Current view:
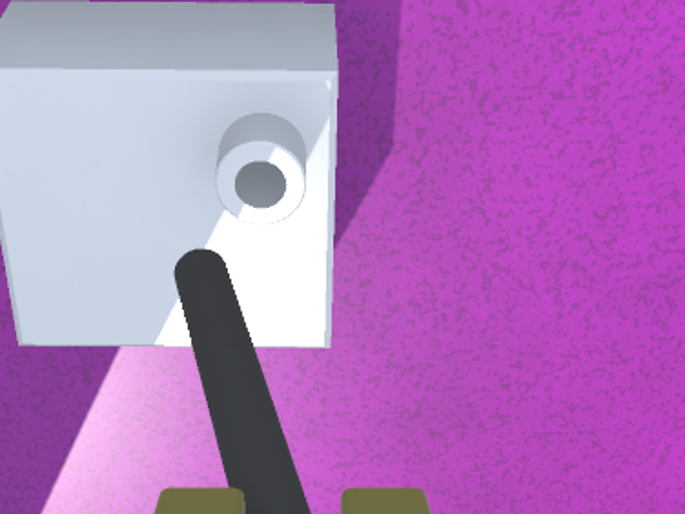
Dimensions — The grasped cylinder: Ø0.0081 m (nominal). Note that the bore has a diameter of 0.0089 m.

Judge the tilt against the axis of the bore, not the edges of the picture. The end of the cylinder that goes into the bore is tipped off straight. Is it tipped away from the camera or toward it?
away

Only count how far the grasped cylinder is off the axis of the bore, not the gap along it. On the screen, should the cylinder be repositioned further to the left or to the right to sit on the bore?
It should be repositioned further to the right.

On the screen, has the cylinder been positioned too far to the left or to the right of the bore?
It has been positioned too far to the left.

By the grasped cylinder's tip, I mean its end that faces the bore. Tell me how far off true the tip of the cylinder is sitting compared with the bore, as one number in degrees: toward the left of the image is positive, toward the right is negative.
11°

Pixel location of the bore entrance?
x=260, y=185

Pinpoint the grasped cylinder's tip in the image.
x=200, y=272

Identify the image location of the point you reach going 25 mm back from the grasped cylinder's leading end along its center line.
x=226, y=357

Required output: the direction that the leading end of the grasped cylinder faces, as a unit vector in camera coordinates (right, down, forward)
[-0.21, -0.57, 0.80]

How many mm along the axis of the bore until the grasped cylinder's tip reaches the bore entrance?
30 mm

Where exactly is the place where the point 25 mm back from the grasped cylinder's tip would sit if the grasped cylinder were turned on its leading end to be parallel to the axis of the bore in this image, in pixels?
x=187, y=367
